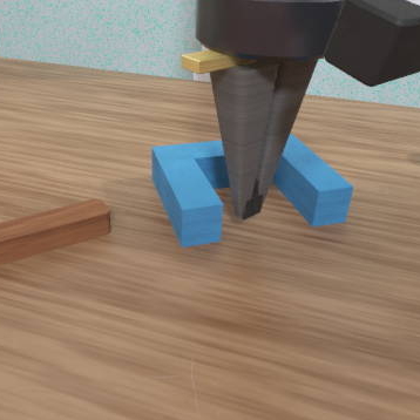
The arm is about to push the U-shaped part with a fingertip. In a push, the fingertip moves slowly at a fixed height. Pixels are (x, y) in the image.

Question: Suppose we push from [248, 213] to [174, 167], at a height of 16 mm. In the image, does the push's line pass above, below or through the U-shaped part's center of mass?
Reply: Below it

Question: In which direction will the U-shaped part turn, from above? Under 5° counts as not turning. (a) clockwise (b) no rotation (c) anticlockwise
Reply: a
